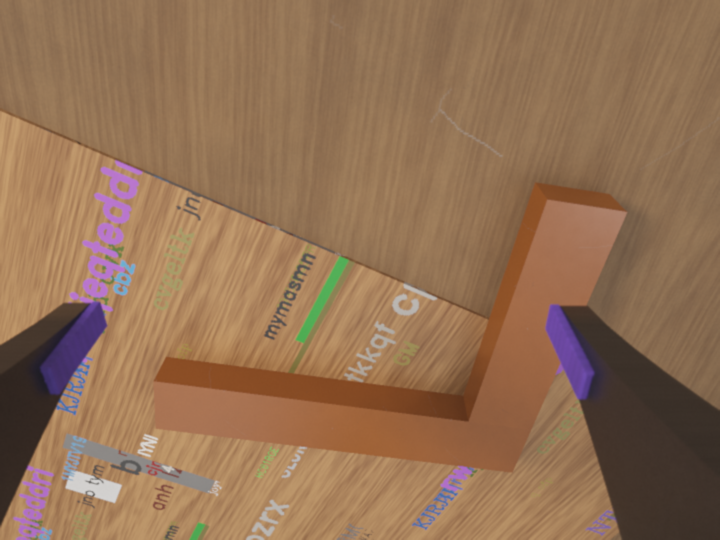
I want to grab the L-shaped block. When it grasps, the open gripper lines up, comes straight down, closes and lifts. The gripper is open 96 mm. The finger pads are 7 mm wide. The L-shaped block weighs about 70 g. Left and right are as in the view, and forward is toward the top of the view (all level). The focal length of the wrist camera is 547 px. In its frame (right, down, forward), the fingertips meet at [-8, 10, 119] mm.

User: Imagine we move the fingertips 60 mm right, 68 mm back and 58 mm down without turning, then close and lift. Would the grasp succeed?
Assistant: Yes.

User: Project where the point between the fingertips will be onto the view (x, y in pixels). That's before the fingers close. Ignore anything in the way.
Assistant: [504, 377]

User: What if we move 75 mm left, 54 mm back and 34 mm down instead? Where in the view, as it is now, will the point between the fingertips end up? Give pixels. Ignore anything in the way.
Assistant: [105, 388]

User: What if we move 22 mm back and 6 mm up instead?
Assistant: [325, 407]

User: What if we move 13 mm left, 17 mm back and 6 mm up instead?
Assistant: [268, 393]

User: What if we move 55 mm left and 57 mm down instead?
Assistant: [158, 206]
